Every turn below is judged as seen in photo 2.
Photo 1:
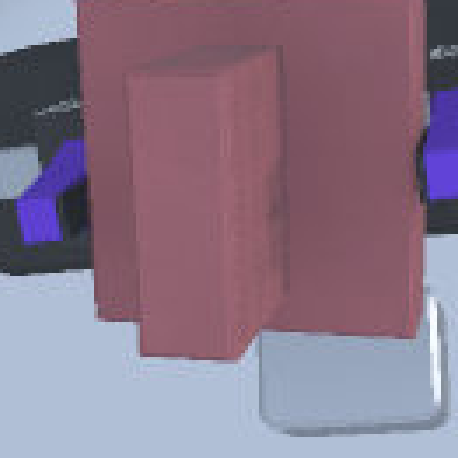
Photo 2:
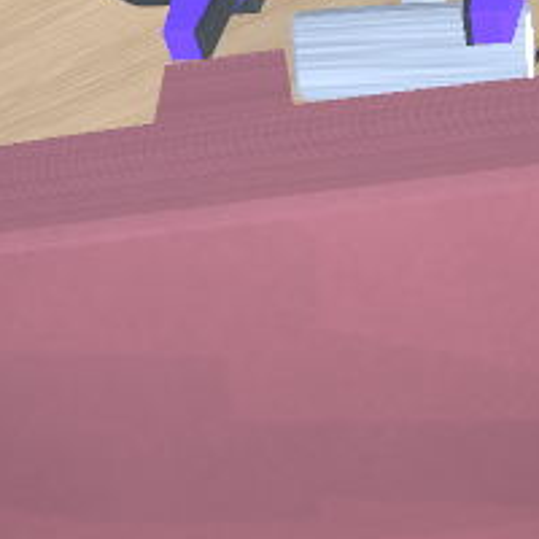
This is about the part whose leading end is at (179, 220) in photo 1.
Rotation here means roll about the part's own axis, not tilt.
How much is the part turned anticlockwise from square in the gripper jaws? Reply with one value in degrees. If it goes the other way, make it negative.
8

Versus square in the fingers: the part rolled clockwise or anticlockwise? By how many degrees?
anticlockwise, 8°

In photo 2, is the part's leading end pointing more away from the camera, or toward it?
away
